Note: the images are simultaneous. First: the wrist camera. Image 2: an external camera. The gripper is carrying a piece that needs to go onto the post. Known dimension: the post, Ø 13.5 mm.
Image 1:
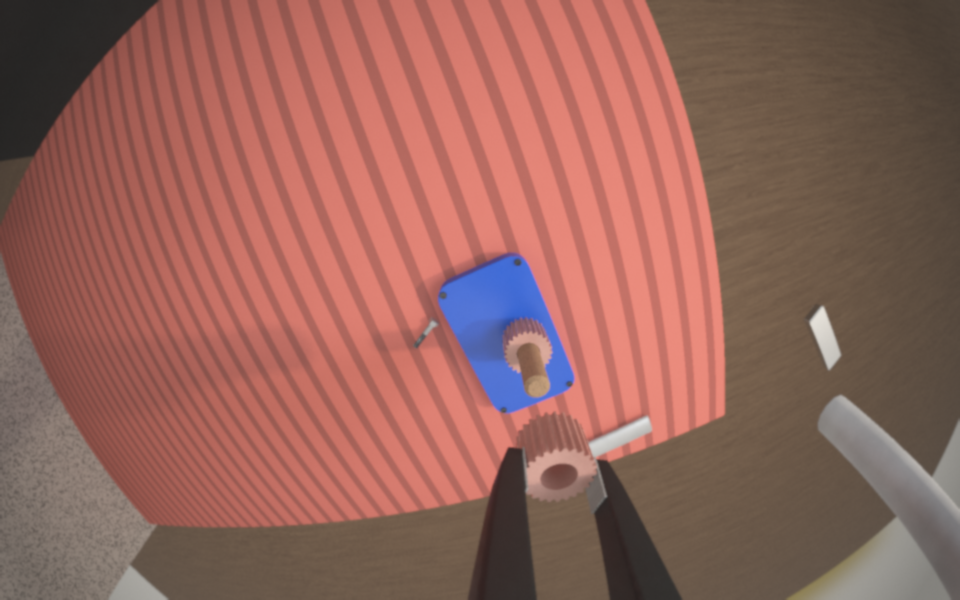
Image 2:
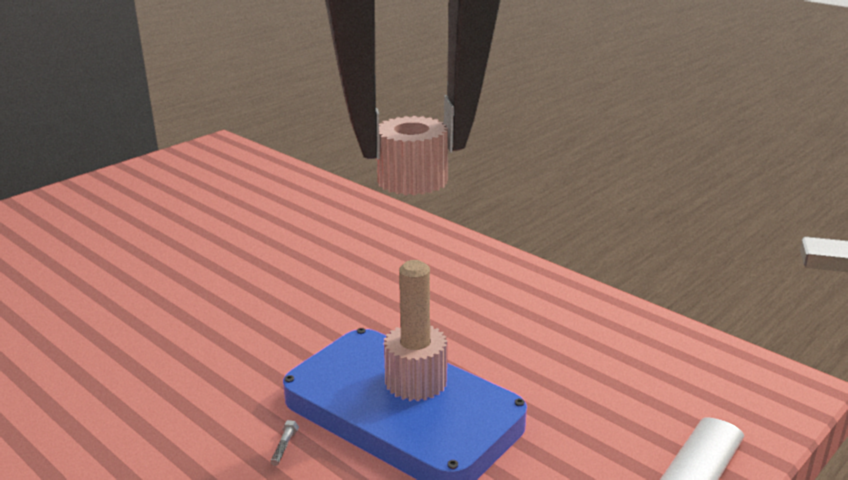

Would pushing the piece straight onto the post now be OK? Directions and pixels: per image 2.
Yes. It's lined up and straight, so slide it straight on.
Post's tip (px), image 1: (537, 388)
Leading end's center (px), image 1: (550, 439)
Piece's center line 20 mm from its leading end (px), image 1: (557, 471)
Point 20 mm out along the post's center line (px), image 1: (543, 411)
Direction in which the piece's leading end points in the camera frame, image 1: [-0.01, -0.34, 0.94]
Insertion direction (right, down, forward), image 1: [-0.01, -0.35, 0.94]
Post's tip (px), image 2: (414, 265)
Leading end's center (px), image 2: (412, 180)
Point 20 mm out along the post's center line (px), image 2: (413, 224)
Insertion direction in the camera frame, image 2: [0.01, 0.89, 0.47]
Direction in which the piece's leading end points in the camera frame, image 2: [0.01, 0.89, 0.46]
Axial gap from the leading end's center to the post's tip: 40 mm
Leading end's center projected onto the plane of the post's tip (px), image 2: (414, 265)
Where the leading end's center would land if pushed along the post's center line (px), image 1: (537, 388)

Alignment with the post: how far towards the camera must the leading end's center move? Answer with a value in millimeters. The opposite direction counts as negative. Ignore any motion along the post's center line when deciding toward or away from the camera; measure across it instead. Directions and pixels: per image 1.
0
